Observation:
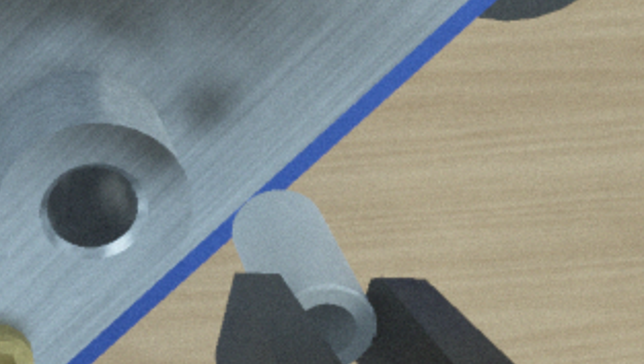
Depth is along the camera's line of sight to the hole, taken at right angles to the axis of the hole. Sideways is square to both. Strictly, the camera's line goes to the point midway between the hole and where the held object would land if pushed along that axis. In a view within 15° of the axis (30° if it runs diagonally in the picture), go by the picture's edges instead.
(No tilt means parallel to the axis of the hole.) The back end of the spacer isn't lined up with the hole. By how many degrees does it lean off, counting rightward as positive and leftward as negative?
-2°
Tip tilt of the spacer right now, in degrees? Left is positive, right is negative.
-2°
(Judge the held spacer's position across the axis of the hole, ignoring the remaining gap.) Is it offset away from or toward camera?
Away
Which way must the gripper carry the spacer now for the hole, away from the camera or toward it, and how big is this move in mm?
Toward the camera, 7 mm.
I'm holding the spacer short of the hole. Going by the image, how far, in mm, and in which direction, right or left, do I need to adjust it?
13 mm, left
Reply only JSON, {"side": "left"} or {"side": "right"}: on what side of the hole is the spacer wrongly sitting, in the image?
{"side": "right"}
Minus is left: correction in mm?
-13 mm
